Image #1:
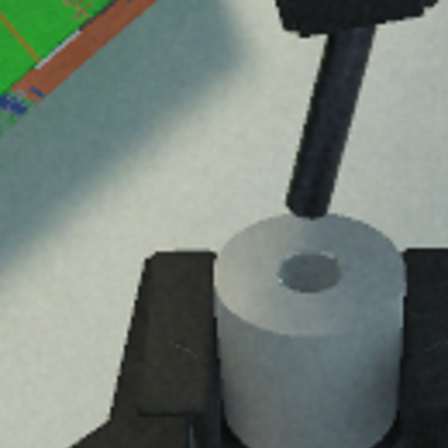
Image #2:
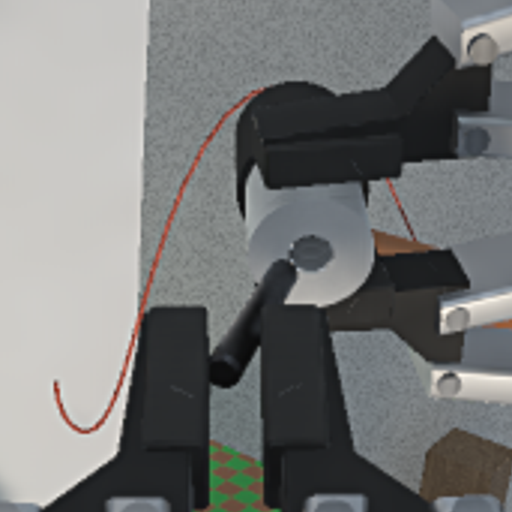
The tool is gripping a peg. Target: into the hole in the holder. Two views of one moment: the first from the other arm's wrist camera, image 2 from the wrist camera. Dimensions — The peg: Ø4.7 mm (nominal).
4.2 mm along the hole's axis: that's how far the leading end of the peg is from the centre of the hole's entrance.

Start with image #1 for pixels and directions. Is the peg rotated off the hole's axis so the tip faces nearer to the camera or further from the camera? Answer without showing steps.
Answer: Nearer

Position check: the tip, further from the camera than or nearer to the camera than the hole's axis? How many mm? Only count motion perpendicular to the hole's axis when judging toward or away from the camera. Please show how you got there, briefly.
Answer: Image #1: tip at [304, 212], hole at [309, 270]
Image #2: tip at [284, 272], hole at [311, 255]
Let g be the gap along the axis, d the offset away from image #1's camera, and s the offset to the right in image #1
s ≈ -0.4 mm
In image #1 it looks 6.1 mm out along the axis: 0.76 g + 0.65 d = 6.1
In image #2 it looks -4.5 mm across the axis (right is positive): -0.99 d + 0.12 s = -4.5
Solving: g = 4.2 mm, d = 4.5 mm
Answer: 4.5 mm further

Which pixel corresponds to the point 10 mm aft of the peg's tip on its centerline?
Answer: [327, 124]

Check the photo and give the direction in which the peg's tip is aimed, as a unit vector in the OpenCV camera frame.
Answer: [-0.23, 0.89, 0.40]

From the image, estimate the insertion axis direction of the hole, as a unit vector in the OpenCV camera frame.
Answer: [0.01, 0.78, 0.63]

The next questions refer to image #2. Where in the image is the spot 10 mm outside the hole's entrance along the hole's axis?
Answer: [316, 291]

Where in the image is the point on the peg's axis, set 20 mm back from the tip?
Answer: [254, 320]

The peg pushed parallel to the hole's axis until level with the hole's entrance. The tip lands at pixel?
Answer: [282, 257]

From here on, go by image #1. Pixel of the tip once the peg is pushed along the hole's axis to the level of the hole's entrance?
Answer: [305, 243]

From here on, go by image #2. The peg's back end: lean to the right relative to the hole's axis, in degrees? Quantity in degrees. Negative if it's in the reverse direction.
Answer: -13

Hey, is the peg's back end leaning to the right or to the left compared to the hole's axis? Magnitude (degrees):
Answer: 13° left
